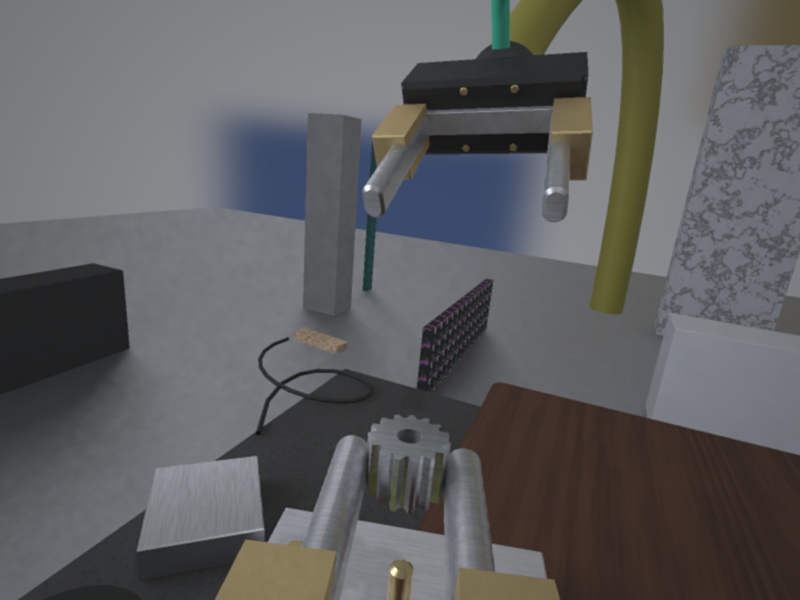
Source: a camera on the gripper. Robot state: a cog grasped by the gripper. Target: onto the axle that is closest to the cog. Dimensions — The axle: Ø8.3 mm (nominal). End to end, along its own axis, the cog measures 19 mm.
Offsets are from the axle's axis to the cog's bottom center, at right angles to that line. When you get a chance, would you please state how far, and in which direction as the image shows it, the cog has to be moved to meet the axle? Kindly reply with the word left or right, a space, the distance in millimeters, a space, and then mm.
right 2.1 mm
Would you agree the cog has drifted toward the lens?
No
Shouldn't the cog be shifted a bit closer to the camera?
Yes
